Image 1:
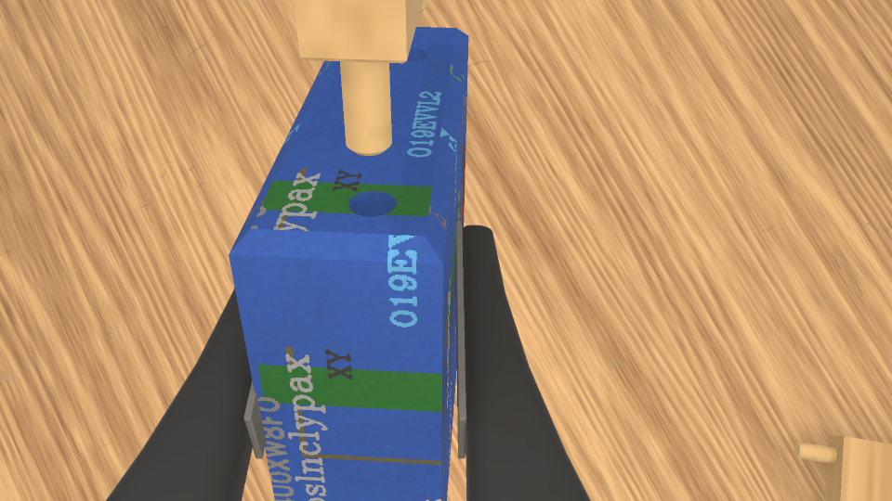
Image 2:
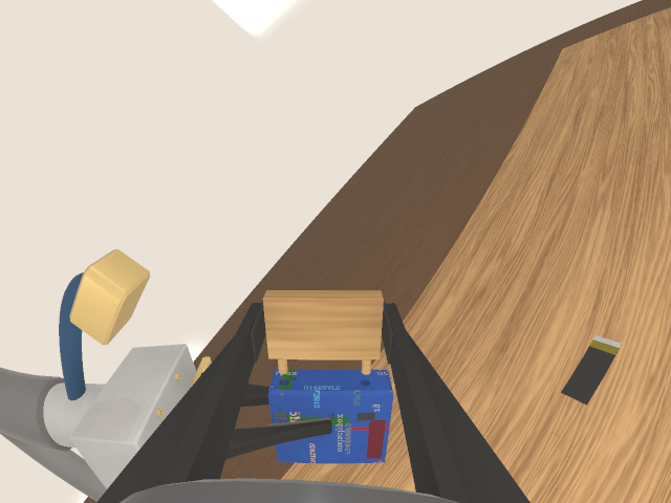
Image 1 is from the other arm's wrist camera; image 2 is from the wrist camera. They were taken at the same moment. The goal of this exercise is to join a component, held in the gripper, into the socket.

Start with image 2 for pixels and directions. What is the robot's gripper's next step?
It's lined up and straight, so guide it straight in.
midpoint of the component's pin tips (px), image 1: [393, 66]
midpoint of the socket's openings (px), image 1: [395, 116]
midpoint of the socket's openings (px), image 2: [324, 383]
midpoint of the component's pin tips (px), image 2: [324, 373]
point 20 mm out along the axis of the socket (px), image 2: [324, 351]
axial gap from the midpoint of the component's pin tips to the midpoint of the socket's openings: 6.7 mm
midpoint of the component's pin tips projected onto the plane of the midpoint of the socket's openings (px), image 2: [324, 383]
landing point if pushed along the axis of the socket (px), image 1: [395, 116]
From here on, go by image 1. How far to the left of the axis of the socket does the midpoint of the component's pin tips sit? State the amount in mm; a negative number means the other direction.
0.0
